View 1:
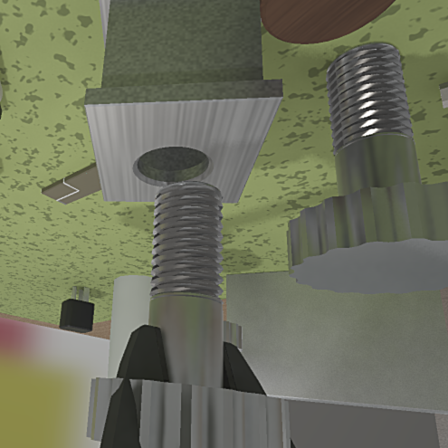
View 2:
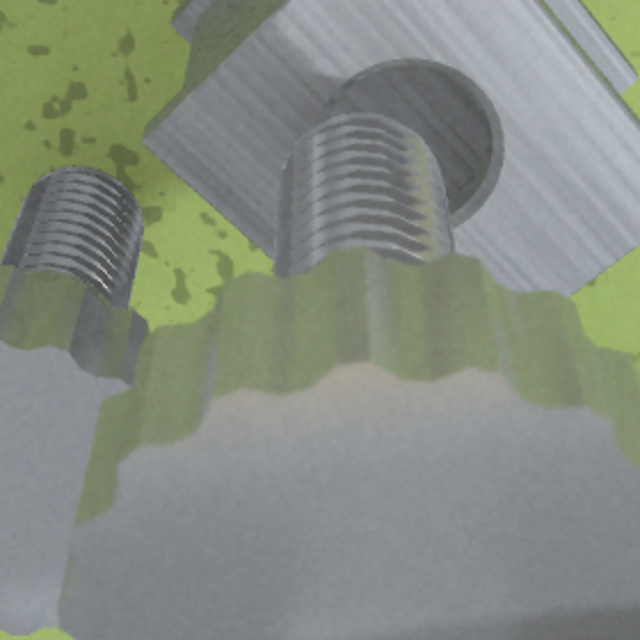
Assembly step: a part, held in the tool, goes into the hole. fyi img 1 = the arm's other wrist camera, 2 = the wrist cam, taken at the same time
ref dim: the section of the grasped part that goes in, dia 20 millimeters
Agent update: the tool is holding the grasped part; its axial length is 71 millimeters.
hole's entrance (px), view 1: (172, 168)
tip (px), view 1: (187, 195)
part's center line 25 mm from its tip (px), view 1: (185, 274)
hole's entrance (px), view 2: (408, 154)
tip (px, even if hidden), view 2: (361, 189)
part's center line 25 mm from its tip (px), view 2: (367, 301)
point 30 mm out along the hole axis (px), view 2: (424, 280)
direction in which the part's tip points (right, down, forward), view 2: [-0.06, -0.66, 0.75]
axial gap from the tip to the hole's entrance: 0.0074 m
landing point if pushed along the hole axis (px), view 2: (359, 161)
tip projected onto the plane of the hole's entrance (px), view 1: (188, 174)
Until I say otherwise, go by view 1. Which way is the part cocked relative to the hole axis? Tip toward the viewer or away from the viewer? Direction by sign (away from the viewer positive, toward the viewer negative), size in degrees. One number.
0
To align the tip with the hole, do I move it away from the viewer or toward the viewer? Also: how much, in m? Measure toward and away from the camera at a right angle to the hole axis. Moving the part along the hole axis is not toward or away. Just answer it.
0.0036 m toward
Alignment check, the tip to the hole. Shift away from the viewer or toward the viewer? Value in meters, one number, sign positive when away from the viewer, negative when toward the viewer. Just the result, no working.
-0.0036
